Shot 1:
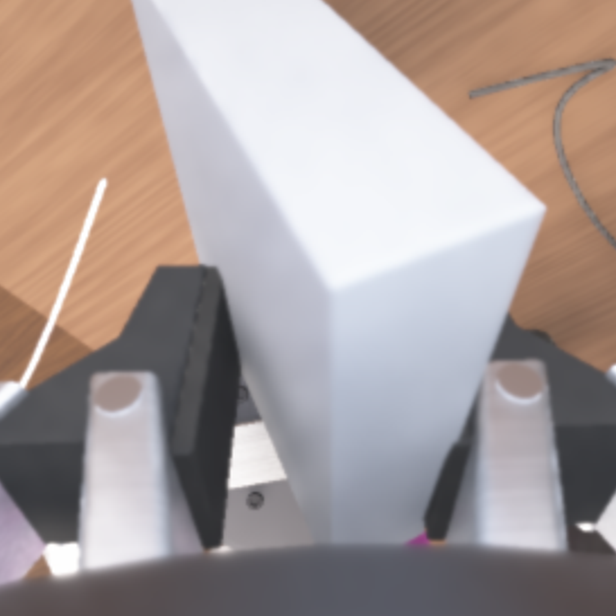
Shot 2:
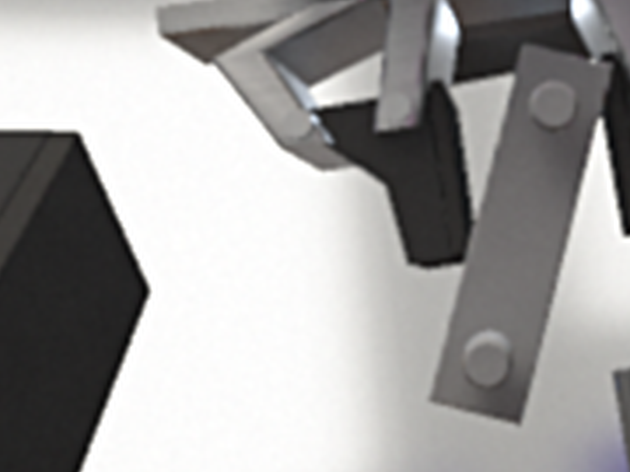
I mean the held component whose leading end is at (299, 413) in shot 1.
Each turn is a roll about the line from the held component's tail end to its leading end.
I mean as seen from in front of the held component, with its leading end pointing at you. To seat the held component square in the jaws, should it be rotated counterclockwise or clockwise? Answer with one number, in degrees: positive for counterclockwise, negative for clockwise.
+24

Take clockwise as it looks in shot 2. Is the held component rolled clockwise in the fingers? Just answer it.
yes

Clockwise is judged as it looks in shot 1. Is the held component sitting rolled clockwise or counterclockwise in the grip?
counterclockwise

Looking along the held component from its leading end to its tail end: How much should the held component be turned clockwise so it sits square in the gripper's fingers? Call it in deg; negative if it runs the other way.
-24
